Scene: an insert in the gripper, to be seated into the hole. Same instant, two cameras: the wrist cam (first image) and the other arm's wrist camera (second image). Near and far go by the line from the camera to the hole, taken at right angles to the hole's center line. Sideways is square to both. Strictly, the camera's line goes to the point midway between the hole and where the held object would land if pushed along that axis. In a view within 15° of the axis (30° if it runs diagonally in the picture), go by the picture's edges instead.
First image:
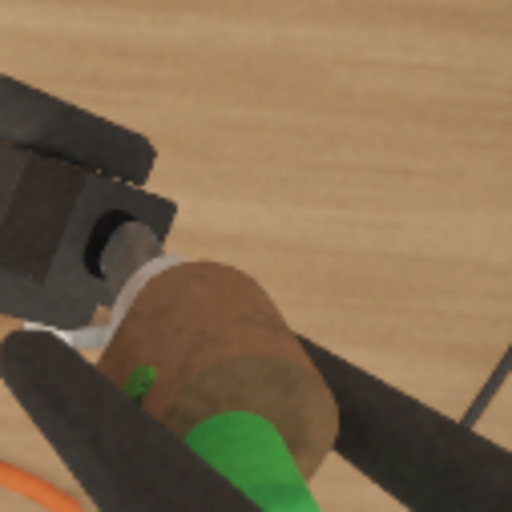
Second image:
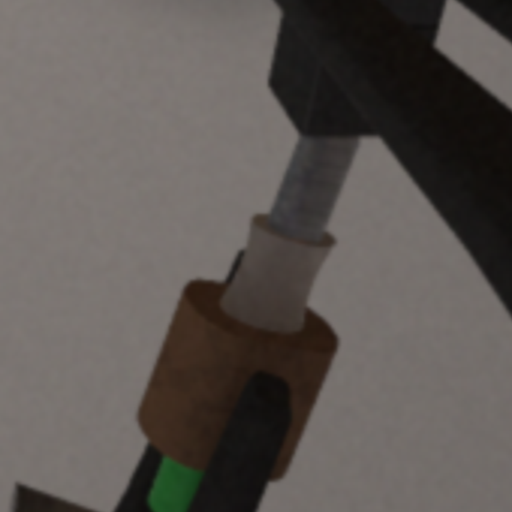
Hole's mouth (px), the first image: (111,244)
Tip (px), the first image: (126,250)
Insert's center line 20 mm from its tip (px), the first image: (171,343)
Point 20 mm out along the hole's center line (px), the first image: (223,296)
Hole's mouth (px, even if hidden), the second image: (337,108)
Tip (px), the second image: (333,130)
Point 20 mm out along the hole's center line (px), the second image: (302,255)
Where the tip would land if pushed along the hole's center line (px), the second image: (338,107)
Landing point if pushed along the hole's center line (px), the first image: (112,243)
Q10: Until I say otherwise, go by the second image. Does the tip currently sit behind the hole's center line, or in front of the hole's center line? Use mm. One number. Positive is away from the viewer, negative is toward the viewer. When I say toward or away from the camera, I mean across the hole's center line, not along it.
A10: +0.1
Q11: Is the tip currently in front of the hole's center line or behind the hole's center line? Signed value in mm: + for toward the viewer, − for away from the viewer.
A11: -0.1
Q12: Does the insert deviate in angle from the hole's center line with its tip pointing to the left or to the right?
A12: Right
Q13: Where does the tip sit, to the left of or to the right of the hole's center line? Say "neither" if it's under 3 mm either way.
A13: neither
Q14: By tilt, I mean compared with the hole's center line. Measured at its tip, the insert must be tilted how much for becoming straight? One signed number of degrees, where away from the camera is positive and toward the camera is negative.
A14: -16.3°
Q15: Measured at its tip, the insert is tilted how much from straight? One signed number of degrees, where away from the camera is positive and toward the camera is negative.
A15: +16.3°
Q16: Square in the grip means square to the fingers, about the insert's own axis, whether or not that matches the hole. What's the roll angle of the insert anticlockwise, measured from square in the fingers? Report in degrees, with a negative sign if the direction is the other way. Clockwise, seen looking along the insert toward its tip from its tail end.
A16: -19.8
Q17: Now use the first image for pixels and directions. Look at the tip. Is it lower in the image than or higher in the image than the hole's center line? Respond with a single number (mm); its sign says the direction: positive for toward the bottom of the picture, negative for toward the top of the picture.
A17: -0.2
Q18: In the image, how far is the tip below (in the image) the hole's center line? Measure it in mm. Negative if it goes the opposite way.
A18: -0.2
